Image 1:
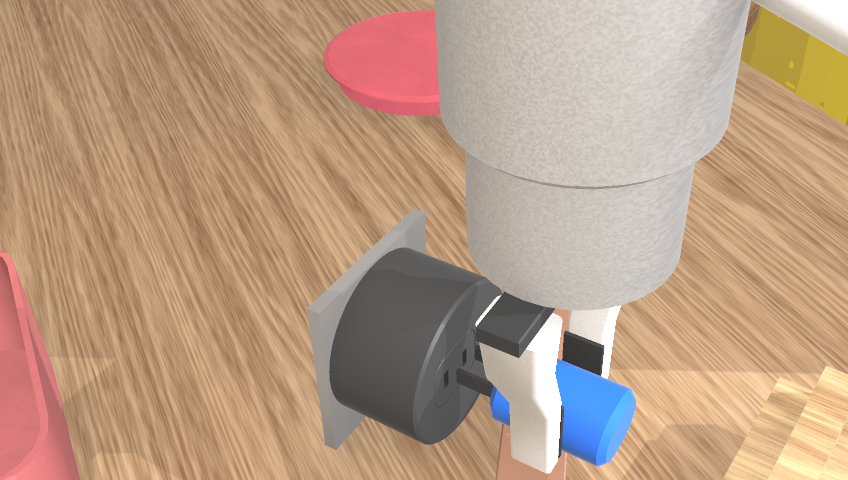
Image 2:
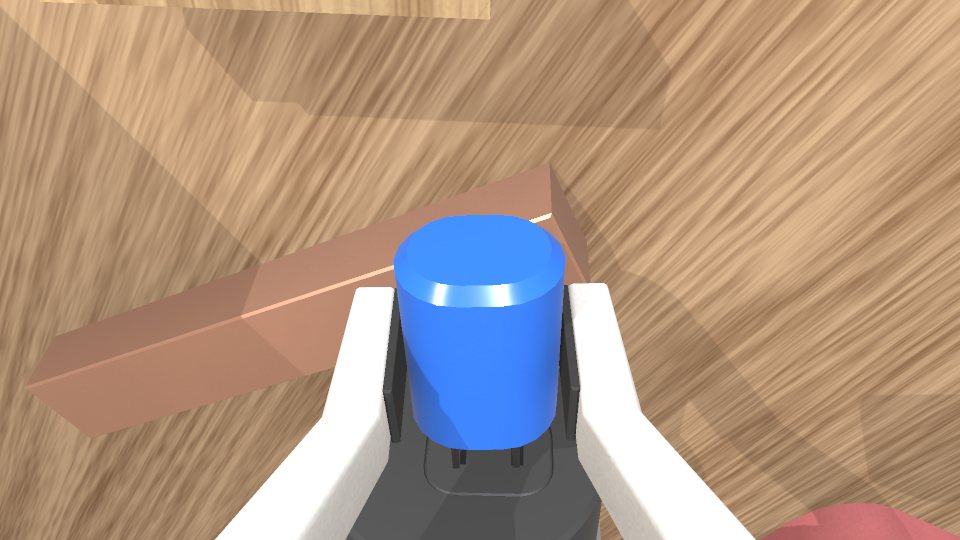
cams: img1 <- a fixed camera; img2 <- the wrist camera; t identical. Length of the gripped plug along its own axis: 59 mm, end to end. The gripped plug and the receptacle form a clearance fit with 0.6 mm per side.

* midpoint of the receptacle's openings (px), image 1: (455, 368)
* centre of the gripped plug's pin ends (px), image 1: (466, 363)
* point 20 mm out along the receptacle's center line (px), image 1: (504, 389)
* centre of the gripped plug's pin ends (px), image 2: (486, 456)
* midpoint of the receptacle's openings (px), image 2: (488, 450)
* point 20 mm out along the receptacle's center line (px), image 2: (487, 393)
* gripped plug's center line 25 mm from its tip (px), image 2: (483, 380)
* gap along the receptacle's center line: 4.2 mm
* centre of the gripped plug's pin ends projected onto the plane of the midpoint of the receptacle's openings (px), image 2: (486, 467)
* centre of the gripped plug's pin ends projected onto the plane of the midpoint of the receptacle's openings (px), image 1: (455, 358)
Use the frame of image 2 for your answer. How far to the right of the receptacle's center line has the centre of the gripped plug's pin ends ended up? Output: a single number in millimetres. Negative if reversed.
-0.6
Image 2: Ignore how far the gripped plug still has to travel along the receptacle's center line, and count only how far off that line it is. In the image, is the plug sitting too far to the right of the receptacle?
No
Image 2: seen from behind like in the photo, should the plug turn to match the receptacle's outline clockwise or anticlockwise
clockwise
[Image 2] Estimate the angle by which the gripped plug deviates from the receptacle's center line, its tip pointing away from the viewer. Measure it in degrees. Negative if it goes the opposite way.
0
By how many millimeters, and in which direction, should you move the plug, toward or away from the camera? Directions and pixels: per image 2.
4.4 mm away from the camera
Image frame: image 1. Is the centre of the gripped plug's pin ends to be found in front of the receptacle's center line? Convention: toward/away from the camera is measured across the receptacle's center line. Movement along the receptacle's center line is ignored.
yes
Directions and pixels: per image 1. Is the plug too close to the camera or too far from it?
Too close
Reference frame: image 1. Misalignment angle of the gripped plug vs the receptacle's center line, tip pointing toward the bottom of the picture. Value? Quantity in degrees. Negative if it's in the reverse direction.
0
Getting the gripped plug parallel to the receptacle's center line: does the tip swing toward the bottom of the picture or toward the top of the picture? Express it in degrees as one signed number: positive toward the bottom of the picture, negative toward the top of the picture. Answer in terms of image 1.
0
